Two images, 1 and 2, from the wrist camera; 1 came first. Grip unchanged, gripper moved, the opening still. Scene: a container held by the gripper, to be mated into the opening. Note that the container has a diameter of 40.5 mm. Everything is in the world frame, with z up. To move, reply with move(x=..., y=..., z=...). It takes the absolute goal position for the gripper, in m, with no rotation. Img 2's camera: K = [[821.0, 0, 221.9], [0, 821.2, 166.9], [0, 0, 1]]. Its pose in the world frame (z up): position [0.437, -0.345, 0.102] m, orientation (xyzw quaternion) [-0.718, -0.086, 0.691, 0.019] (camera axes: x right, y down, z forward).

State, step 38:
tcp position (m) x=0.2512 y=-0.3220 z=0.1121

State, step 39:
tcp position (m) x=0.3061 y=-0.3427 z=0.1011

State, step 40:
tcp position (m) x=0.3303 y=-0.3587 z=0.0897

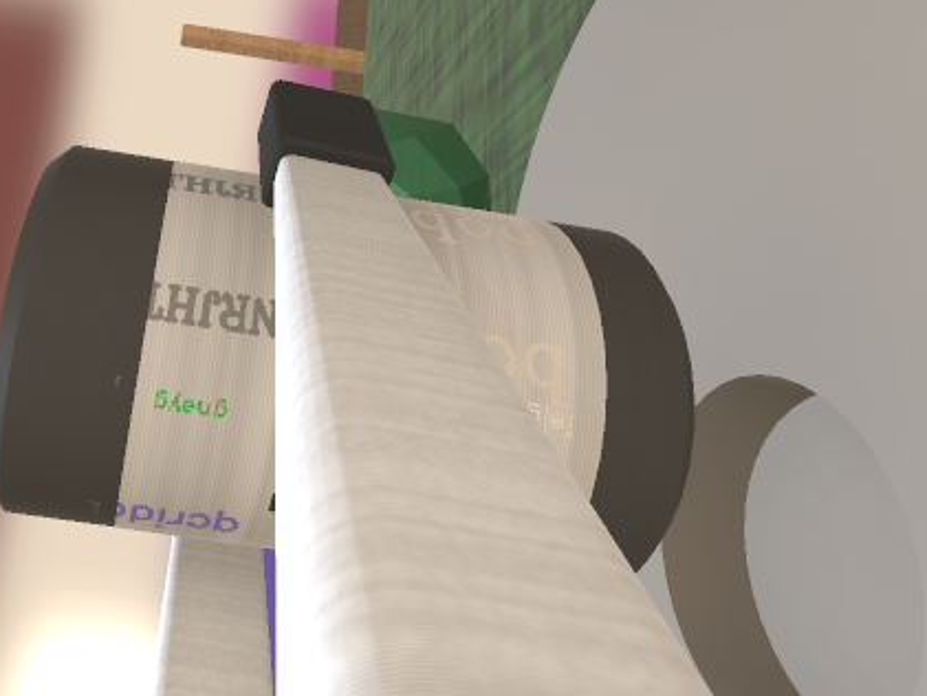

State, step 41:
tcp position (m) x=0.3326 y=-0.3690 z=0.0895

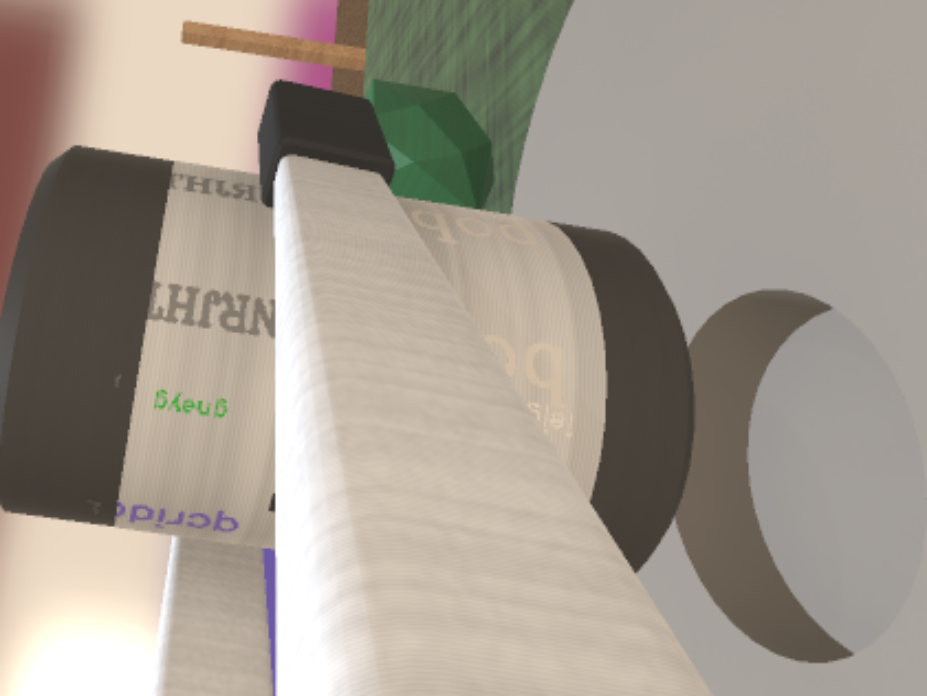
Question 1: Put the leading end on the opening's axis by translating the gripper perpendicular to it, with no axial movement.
move(x=0.3318, y=-0.3736, z=0.0895)
